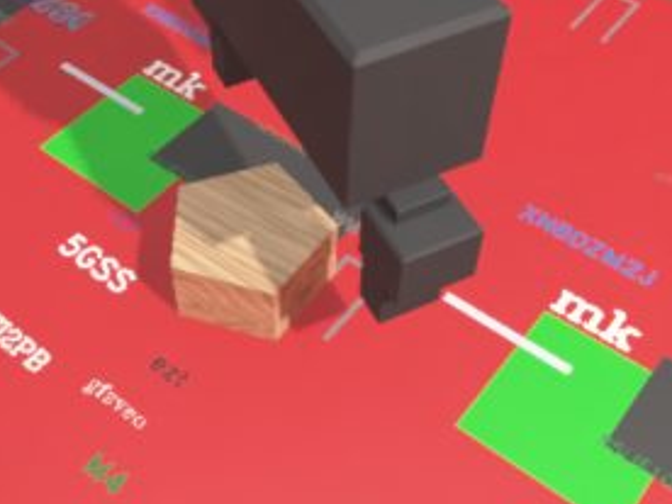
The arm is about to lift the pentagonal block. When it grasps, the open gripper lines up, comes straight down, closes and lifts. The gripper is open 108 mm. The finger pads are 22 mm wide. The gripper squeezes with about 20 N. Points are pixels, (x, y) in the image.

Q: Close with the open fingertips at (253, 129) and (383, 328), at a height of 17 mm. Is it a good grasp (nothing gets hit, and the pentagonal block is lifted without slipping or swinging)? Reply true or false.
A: true
